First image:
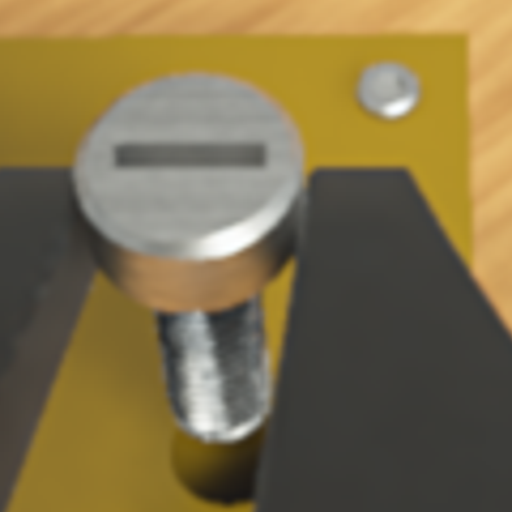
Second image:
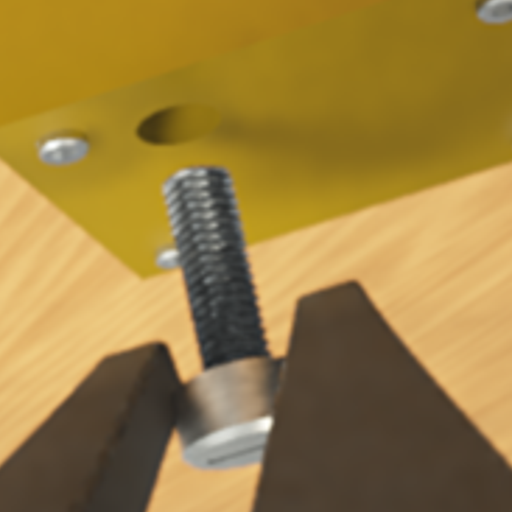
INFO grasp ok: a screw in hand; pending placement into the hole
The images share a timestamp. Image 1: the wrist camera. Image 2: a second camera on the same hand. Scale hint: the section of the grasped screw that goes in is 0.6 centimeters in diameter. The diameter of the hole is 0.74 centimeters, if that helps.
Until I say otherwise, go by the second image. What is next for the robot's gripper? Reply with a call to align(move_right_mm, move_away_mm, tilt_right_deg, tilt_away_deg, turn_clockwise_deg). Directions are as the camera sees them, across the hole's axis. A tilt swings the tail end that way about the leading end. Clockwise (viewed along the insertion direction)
align(-0.5, -0.5, 0, 0, 0)
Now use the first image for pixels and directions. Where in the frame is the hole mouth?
(232, 449)
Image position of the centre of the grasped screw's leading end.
(220, 396)
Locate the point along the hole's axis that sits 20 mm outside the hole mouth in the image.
(206, 261)
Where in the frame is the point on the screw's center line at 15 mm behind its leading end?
(201, 251)
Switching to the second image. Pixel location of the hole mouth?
(178, 125)
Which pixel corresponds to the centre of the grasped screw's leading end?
(196, 179)
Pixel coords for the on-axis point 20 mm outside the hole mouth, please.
(227, 343)
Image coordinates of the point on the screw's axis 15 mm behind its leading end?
(233, 346)
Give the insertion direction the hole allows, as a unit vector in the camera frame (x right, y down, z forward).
[-0.25, -0.87, 0.42]
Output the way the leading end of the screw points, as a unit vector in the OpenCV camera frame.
[-0.25, -0.87, 0.42]
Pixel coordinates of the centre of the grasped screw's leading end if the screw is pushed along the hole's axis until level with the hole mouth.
(184, 126)
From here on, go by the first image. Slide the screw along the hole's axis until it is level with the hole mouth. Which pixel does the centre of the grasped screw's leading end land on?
(226, 441)
